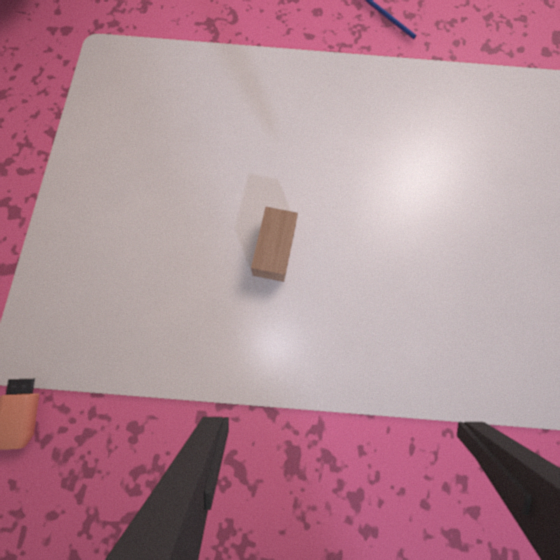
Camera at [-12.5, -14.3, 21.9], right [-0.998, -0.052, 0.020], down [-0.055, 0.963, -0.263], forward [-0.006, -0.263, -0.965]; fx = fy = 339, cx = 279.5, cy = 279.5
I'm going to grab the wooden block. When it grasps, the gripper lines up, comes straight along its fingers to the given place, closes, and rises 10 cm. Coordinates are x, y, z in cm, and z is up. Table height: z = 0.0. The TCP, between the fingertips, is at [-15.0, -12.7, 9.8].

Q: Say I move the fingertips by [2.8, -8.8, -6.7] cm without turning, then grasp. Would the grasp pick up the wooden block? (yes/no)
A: no

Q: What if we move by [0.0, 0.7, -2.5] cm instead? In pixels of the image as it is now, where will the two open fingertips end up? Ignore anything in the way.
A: [235, 433] and [425, 437]

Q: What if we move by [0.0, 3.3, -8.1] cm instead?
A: [242, 468] and [383, 470]

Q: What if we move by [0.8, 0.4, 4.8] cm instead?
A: [156, 478] and [546, 485]

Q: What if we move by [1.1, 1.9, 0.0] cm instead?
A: [188, 487] and [427, 491]

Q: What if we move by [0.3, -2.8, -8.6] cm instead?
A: [245, 352] and [371, 355]

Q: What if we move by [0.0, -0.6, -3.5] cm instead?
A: [240, 396] and [413, 400]

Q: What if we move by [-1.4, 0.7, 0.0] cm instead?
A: [269, 449] and [500, 453]

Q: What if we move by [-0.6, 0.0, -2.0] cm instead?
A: [250, 417] and [444, 420]
